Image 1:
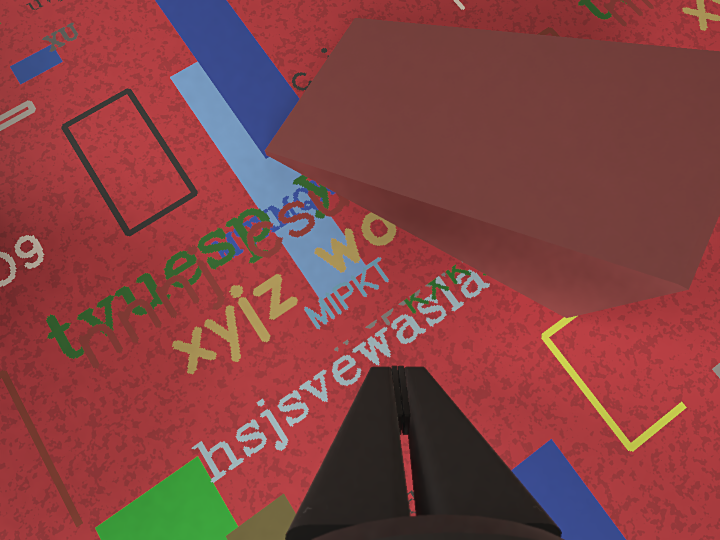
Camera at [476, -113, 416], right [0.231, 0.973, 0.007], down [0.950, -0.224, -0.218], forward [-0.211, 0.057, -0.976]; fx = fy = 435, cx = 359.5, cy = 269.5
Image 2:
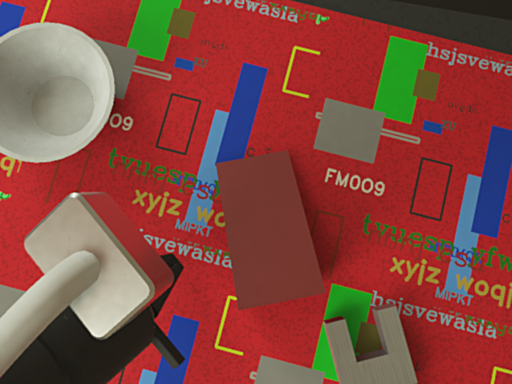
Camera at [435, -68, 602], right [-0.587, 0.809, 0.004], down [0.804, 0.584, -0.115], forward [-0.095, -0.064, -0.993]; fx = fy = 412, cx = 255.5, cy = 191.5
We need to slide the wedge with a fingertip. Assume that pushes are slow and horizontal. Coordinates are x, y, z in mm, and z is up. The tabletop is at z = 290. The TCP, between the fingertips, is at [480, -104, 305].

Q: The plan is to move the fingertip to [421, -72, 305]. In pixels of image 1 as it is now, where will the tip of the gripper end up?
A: [452, 140]

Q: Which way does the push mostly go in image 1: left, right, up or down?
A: up

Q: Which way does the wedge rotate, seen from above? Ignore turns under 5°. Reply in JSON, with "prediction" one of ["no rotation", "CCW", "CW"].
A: {"prediction": "CW"}

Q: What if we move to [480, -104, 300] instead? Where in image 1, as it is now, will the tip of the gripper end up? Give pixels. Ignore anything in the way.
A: [395, 374]
